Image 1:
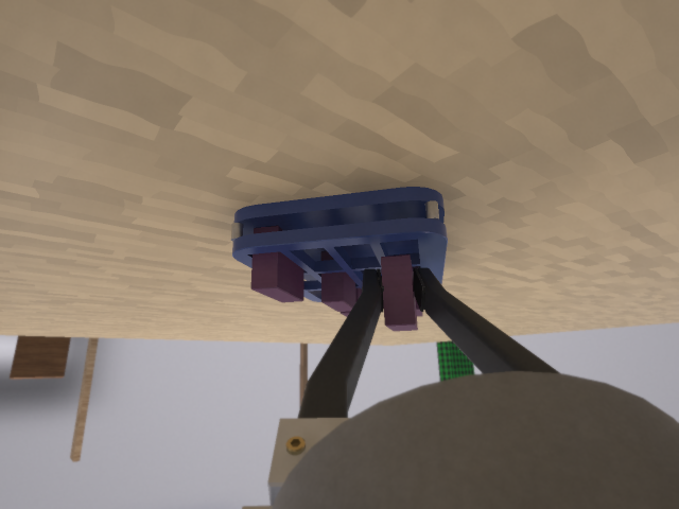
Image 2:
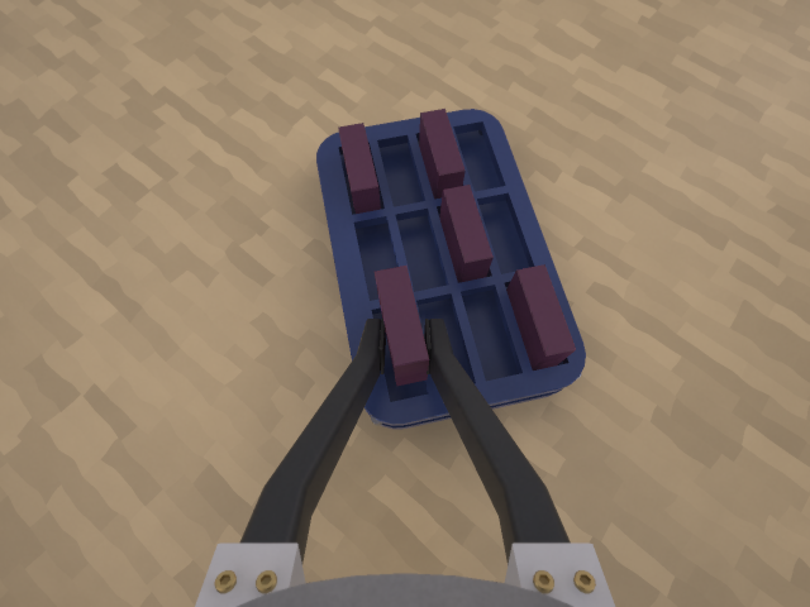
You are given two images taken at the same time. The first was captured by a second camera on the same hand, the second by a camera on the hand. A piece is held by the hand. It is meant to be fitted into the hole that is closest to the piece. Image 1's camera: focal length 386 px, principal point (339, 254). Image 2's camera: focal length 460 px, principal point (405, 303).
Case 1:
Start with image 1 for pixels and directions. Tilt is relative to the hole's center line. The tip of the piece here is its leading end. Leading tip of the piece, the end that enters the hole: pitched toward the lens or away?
Toward the lens

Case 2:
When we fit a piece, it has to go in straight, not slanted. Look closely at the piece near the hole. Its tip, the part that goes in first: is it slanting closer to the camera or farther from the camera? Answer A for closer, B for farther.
A

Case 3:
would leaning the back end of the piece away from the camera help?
no

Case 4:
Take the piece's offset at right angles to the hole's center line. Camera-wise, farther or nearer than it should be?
Farther

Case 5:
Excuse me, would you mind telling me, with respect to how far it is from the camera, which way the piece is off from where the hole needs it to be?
Too far from the camera

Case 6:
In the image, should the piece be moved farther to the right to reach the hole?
Yes

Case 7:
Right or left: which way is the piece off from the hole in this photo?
It's off to the left.
